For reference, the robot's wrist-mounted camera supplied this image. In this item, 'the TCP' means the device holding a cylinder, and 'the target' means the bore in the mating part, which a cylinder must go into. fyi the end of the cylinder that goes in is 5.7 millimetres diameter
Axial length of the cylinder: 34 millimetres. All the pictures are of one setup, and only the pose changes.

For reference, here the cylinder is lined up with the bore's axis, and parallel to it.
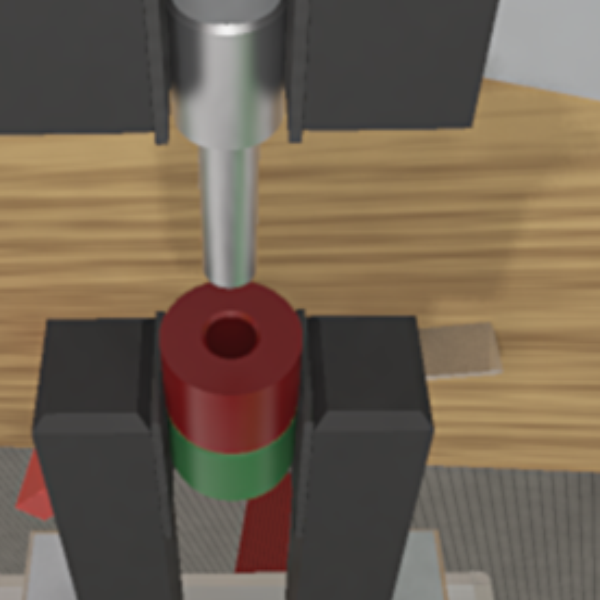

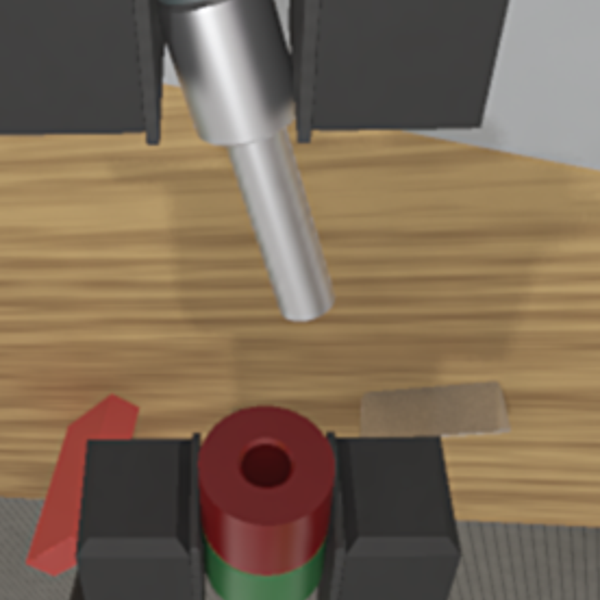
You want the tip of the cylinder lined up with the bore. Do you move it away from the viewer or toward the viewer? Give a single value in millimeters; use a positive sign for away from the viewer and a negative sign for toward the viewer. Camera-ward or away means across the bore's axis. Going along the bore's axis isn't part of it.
-0.9
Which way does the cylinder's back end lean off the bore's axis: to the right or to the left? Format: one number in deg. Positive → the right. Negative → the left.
-17
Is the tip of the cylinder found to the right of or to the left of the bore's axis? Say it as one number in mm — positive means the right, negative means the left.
3.5
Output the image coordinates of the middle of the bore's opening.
(266, 462)
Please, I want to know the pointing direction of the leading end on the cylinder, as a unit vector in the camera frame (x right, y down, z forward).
[0.29, 0.82, 0.50]

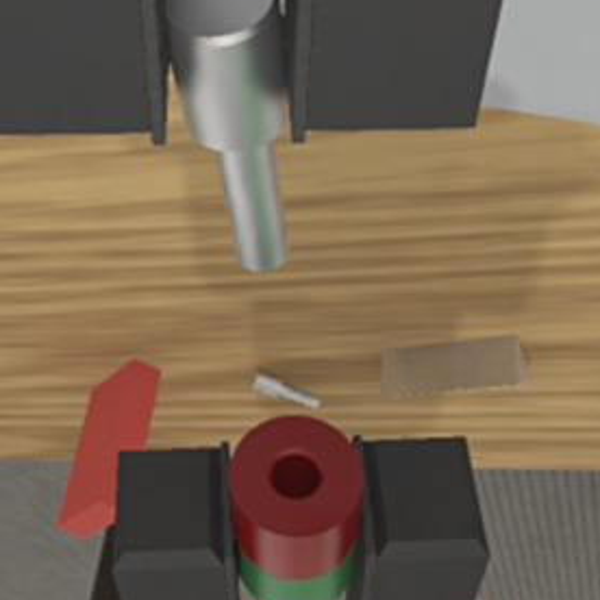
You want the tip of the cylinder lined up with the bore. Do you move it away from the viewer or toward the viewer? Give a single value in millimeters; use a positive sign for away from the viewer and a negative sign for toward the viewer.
-9.9
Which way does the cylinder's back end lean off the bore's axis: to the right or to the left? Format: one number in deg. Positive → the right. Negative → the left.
-5
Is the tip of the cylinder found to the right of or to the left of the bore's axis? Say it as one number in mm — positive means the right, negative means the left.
-3.3
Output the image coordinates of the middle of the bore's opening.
(295, 473)
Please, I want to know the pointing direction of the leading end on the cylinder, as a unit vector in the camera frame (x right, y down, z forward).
[0.14, 0.62, 0.78]

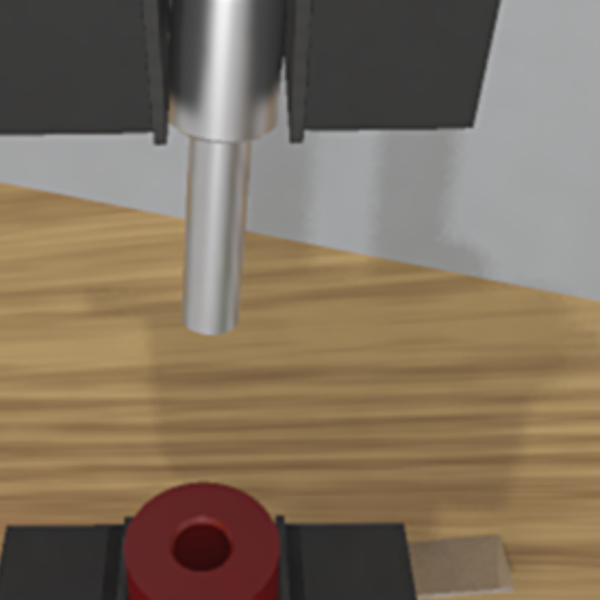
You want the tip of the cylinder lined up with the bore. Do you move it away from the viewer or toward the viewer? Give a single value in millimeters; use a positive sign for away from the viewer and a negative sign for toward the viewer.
-9.3
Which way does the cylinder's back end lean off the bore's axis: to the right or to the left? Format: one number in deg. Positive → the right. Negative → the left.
4
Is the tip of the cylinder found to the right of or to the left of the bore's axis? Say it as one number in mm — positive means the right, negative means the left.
1.6
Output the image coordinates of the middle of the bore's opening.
(201, 543)
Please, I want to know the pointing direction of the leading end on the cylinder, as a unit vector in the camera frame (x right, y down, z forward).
[-0.05, 0.88, 0.48]

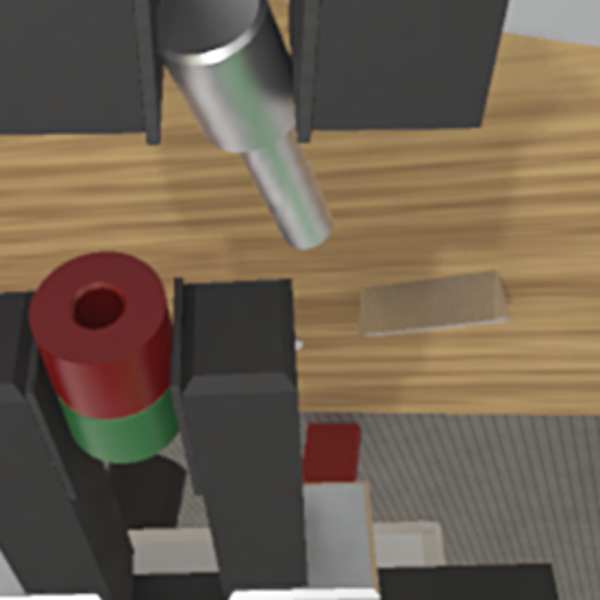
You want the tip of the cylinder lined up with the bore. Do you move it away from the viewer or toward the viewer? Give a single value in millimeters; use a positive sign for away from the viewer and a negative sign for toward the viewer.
3.3
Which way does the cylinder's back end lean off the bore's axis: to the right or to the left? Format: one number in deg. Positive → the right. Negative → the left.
-14
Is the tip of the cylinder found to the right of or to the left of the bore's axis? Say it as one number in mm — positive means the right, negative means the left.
24.1
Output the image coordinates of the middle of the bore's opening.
(97, 305)
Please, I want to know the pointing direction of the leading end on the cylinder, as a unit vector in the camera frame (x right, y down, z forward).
[0.31, 0.51, 0.80]
